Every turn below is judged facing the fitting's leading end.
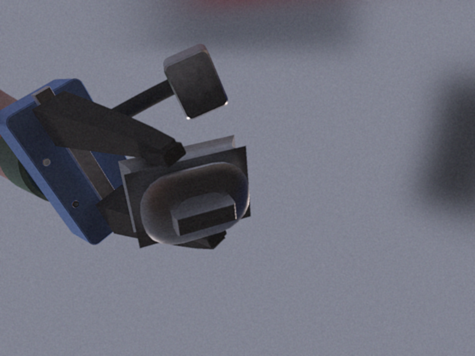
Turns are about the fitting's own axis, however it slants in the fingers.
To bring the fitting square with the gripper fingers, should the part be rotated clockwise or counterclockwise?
counterclockwise
